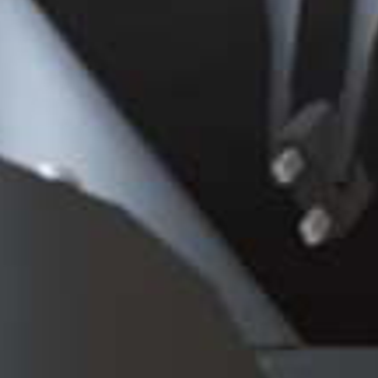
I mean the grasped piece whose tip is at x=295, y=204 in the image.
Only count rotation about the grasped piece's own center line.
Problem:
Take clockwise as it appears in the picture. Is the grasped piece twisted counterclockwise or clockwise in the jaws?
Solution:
Counterclockwise
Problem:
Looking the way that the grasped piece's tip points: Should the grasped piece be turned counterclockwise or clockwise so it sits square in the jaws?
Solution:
Counterclockwise
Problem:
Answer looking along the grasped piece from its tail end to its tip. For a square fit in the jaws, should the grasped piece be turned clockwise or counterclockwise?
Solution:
Counterclockwise
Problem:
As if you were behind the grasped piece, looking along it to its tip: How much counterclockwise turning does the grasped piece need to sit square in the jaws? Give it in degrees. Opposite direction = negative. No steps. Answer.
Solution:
17.6
